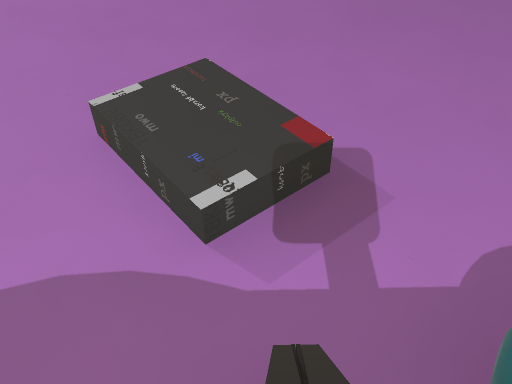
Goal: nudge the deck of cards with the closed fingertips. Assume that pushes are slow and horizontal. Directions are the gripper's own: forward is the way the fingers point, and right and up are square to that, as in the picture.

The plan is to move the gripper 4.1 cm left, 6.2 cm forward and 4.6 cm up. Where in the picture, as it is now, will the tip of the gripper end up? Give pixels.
[177, 181]

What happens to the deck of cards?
It slides, and turns clockwise by about 15° (seen from above).

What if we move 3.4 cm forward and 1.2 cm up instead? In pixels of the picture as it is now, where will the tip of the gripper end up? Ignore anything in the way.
[287, 282]
